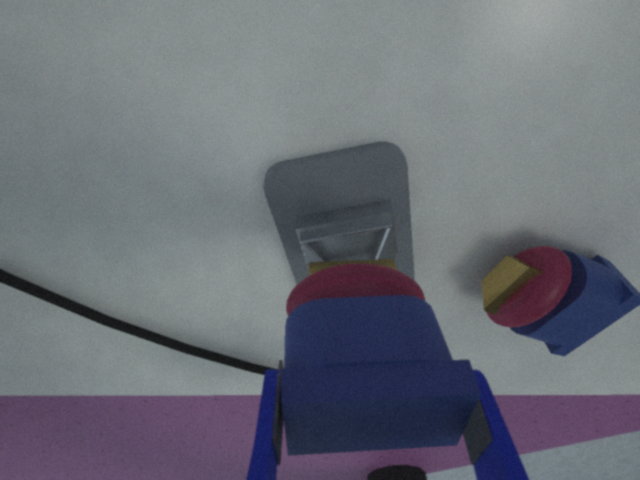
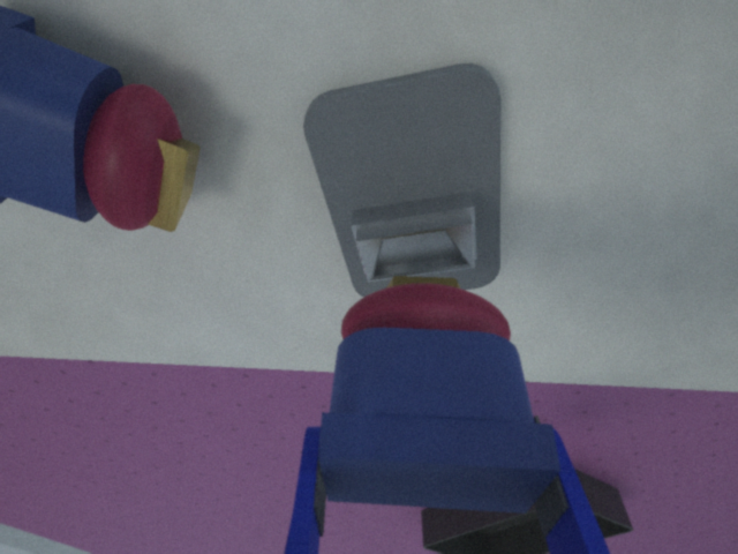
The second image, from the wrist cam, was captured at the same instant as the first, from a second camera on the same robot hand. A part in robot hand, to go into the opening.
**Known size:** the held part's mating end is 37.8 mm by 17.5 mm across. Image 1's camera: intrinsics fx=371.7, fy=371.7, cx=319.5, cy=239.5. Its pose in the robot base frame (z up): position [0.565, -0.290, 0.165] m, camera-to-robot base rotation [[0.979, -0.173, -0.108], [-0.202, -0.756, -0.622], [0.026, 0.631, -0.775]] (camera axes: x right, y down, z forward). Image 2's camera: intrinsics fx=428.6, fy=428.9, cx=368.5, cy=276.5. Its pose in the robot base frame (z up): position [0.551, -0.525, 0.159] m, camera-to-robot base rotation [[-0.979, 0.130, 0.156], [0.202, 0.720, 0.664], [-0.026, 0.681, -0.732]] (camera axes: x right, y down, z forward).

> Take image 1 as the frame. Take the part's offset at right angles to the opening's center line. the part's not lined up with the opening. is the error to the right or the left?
to the left

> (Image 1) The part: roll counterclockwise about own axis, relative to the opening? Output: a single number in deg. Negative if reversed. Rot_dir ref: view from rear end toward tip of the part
-12

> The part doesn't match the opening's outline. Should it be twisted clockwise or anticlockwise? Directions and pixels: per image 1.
anticlockwise

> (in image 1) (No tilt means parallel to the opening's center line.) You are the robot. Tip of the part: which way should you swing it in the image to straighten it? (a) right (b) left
a

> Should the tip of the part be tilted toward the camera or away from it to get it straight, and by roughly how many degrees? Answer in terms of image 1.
Toward the camera, 2°

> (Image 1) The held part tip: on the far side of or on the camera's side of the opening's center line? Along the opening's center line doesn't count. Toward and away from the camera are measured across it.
camera's side

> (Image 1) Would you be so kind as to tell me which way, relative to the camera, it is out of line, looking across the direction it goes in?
Toward the camera
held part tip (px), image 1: (350, 274)
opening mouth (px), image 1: (349, 251)
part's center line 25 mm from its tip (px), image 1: (357, 316)
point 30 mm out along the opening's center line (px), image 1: (355, 296)
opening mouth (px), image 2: (416, 255)
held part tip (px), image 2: (422, 292)
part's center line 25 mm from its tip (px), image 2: (425, 347)
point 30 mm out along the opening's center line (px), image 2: (421, 310)
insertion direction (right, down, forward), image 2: [0.03, -0.68, 0.73]
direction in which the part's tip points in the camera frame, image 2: [0.06, -0.71, 0.70]
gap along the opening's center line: 18.8 mm
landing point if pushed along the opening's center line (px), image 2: (419, 259)
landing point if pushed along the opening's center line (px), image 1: (346, 247)

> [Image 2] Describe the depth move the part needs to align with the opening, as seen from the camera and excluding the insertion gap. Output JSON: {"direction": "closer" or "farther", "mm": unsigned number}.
{"direction": "closer", "mm": 2.6}

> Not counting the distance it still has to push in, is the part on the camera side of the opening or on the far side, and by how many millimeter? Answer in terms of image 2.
On the far side, 2.6 mm.
